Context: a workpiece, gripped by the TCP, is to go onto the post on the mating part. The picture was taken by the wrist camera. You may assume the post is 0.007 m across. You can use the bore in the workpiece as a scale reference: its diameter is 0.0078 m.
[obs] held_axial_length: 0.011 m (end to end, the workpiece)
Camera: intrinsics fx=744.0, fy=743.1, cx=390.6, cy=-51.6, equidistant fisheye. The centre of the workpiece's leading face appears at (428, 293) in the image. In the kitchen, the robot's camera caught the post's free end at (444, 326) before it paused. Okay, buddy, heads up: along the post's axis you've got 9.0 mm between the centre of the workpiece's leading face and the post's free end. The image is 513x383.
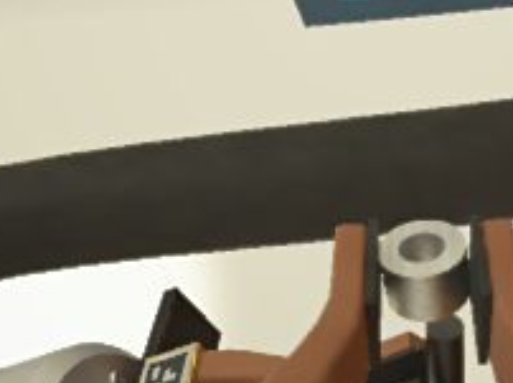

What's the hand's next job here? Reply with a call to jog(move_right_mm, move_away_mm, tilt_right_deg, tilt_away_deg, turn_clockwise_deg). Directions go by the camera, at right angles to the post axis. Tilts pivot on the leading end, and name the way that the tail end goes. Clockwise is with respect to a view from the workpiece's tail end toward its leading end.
jog(2.5, 0.1, 3, 0, 0)
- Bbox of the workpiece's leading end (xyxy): [386, 265, 470, 323]
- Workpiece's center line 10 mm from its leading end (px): (422, 251)
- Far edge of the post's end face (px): (443, 312)
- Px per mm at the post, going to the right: 5.6
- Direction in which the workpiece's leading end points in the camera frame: [0.13, 0.94, 0.30]
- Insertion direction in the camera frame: [0.07, 0.95, 0.30]
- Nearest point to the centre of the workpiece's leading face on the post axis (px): (443, 292)
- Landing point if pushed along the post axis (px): (430, 327)
